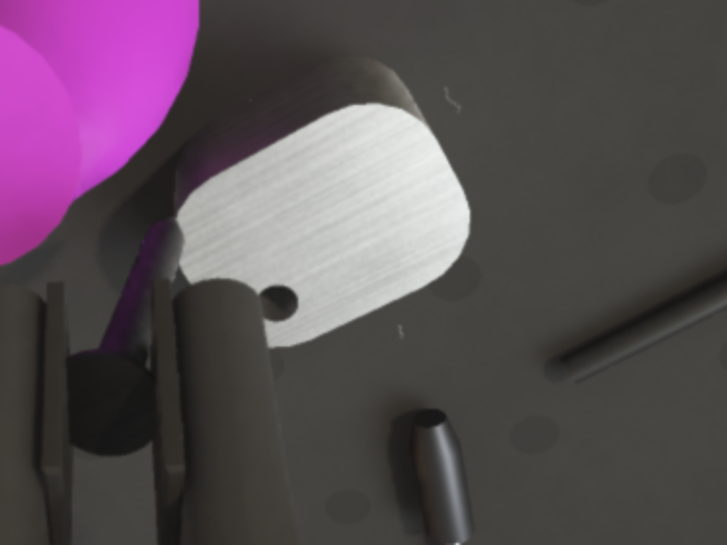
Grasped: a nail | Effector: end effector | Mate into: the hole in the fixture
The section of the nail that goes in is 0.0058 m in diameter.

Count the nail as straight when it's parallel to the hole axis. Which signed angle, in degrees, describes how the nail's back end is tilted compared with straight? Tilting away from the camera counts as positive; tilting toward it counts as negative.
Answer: -3.2°
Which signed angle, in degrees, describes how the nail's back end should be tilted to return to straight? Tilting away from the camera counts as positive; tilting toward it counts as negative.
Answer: +3.2°
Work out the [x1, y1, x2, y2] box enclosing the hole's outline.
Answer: [255, 284, 298, 321]
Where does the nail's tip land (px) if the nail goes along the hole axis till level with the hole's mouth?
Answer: (174, 190)
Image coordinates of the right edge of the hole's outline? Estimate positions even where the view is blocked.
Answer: (298, 302)
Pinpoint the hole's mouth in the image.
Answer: (277, 303)
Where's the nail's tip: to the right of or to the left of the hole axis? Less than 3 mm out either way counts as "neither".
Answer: left
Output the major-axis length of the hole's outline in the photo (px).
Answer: 43 px
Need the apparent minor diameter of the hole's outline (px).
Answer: 37 px
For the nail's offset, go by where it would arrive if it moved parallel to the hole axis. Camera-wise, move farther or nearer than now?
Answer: Farther
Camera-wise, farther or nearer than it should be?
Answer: Nearer
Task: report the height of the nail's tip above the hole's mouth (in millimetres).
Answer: 11 mm
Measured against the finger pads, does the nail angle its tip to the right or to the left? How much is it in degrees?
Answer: right, 11.3°
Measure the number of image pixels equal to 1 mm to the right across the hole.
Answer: 6.1
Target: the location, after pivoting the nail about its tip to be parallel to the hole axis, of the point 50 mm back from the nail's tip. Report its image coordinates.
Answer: (163, 402)
